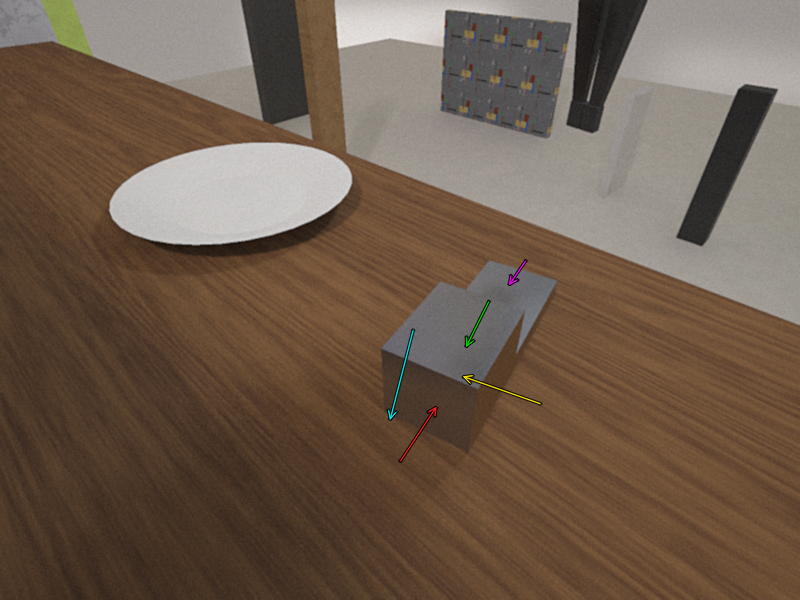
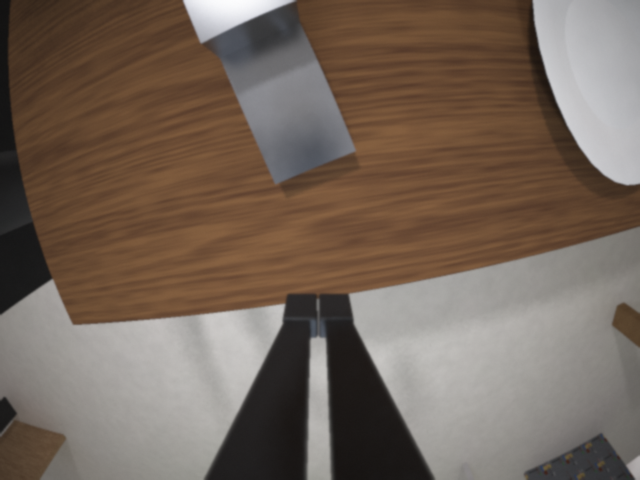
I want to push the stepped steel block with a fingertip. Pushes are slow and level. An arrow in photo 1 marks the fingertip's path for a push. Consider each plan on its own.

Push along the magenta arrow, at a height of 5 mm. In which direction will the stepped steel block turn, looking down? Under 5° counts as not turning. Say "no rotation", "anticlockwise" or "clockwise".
no rotation

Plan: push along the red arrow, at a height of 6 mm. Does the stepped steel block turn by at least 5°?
No

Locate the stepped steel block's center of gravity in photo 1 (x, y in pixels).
[469, 344]
